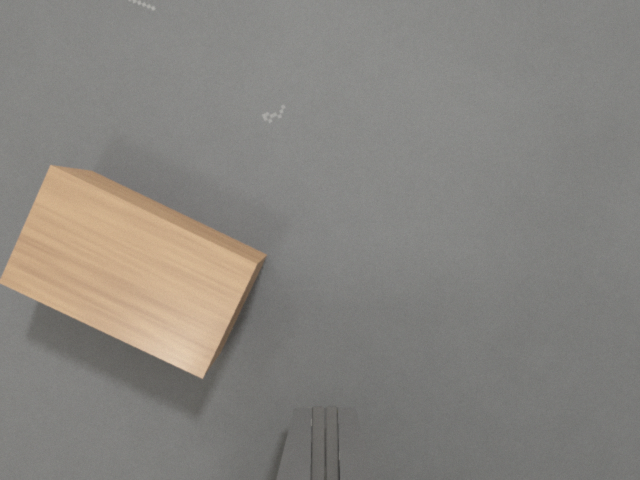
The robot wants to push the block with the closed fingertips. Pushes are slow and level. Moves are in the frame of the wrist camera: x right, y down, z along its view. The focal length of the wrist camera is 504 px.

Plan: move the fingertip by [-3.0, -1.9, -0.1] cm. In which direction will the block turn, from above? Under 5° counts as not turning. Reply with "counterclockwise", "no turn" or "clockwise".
clockwise
